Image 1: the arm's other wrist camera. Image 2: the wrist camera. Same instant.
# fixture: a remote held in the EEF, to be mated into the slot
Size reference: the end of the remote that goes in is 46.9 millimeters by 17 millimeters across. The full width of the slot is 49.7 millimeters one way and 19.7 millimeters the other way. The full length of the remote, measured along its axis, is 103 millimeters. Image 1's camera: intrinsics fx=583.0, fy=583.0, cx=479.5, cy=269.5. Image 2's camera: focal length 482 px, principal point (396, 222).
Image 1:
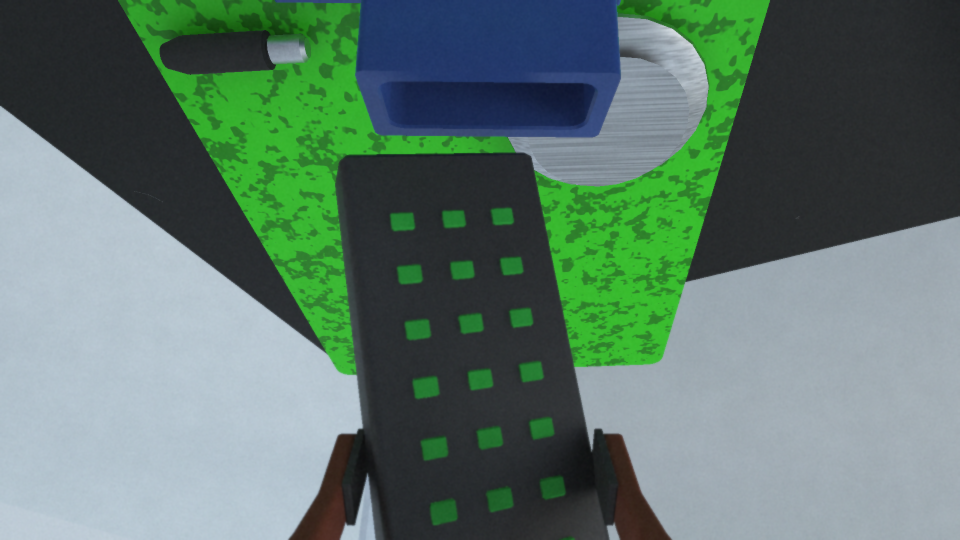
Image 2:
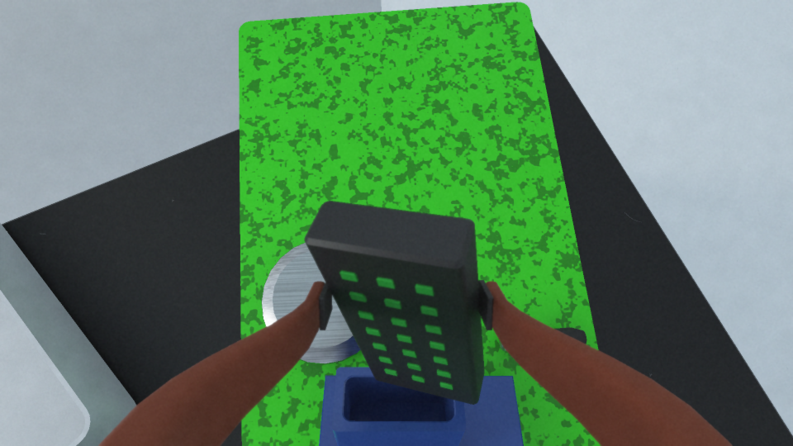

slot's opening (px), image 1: (487, 107)
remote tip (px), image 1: (433, 166)
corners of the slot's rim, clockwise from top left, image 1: (377, 82), (598, 84), (583, 128), (390, 126)
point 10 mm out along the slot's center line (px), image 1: (487, 144)
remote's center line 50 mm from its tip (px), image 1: (466, 369)
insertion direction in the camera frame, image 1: [0.01, -0.96, 0.27]
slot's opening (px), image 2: (398, 398)
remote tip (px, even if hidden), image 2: (428, 374)
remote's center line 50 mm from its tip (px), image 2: (413, 320)
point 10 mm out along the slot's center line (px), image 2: (399, 390)
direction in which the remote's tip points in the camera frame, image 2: [0.16, 0.63, 0.76]
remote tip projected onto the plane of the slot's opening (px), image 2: (427, 385)
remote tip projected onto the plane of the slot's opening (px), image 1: (435, 119)
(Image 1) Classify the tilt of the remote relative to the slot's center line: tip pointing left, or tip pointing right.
left
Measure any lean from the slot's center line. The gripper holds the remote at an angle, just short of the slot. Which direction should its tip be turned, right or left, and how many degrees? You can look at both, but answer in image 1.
Right, 10 degrees
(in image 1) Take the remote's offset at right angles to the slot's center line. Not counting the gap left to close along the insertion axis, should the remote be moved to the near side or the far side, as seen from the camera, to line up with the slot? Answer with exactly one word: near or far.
near
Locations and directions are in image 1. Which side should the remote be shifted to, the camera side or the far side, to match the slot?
The camera side, 6 mm.
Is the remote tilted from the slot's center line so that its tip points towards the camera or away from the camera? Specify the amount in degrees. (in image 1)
towards, 1°
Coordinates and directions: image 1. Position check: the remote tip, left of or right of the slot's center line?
left
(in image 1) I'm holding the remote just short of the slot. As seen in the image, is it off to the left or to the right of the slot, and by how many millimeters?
To the left, 13 mm
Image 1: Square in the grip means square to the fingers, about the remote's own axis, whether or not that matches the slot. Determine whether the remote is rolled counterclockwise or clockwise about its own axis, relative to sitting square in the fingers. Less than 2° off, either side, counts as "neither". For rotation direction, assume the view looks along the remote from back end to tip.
clockwise
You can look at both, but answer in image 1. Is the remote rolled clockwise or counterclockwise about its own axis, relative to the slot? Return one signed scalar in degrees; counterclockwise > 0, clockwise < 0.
-18
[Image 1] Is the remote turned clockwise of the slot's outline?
Yes.
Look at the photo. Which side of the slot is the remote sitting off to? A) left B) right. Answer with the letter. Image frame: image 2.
B
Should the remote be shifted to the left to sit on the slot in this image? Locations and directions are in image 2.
Yes
